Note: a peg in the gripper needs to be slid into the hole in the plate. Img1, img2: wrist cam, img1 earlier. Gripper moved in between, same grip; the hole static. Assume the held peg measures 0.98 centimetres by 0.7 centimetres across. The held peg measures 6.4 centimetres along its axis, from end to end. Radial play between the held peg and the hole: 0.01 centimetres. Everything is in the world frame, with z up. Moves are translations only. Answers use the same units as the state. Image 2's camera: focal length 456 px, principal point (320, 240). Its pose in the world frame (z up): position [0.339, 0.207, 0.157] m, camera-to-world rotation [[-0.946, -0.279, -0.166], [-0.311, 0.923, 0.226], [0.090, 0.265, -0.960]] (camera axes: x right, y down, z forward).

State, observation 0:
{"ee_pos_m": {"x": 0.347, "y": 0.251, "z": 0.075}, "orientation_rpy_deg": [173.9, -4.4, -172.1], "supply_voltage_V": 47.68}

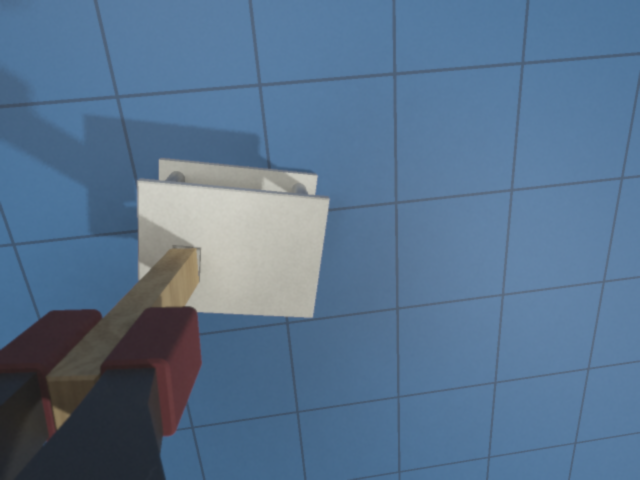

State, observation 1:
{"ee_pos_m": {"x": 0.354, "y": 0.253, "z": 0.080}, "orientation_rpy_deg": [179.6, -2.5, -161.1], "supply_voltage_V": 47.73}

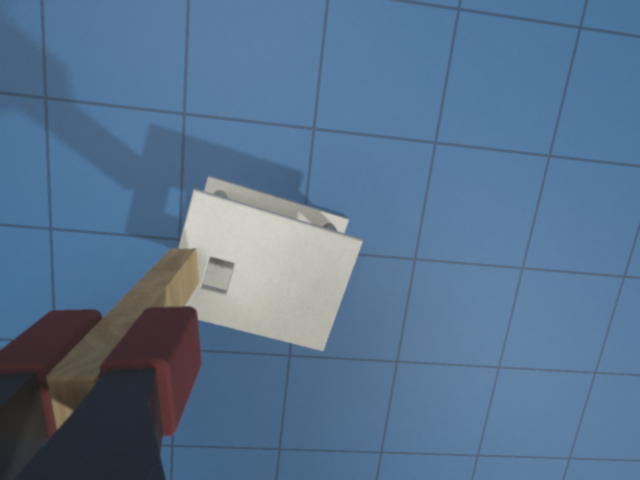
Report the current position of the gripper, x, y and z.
{"x": 0.354, "y": 0.253, "z": 0.080}

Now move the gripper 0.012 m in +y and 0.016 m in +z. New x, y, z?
{"x": 0.354, "y": 0.265, "z": 0.096}
